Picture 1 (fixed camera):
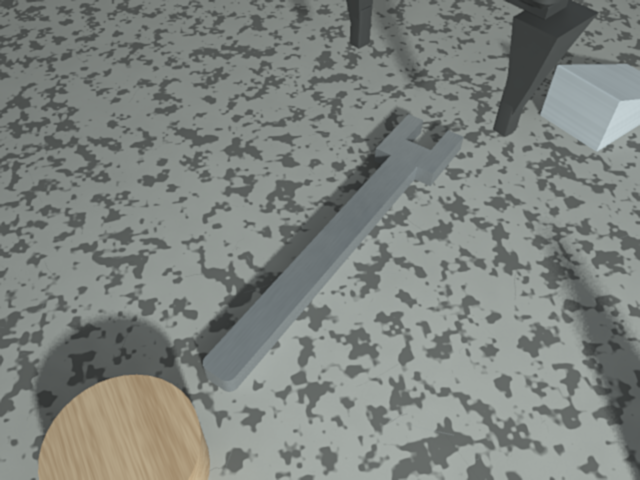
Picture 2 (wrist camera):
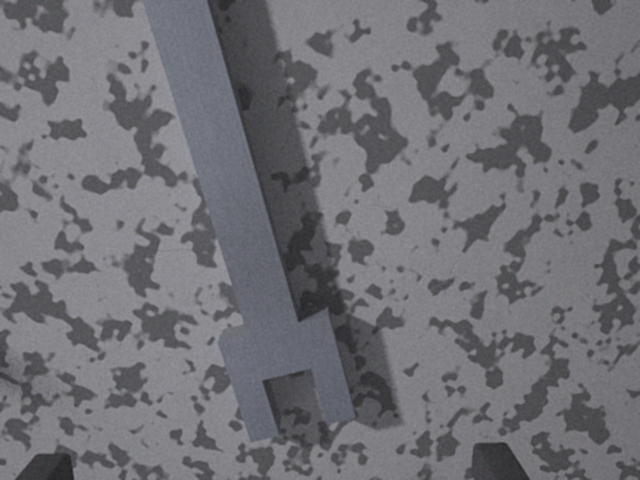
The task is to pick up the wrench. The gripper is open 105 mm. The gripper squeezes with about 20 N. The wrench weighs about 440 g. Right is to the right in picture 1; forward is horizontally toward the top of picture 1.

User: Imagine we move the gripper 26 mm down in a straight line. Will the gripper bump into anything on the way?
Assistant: No
